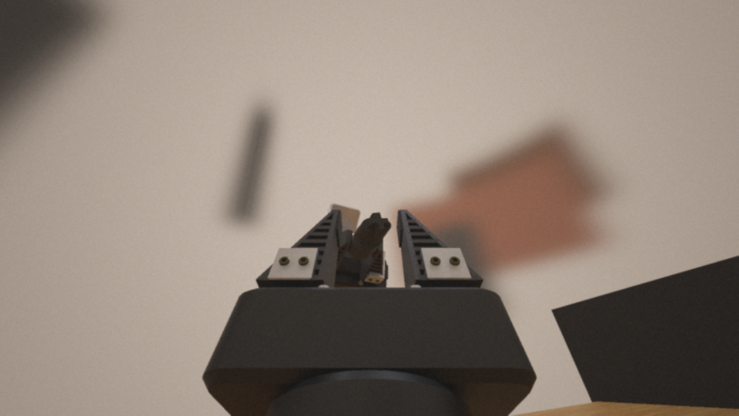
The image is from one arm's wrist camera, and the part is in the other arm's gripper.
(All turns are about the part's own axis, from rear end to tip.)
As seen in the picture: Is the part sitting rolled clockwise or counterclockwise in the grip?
Counterclockwise
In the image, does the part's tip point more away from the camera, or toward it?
Toward
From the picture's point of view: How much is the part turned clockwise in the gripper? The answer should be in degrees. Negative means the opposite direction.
-17
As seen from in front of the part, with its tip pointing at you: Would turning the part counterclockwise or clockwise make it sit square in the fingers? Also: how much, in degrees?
Clockwise, 17 deg
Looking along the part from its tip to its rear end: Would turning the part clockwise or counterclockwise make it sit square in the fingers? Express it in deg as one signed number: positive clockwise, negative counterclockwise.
17
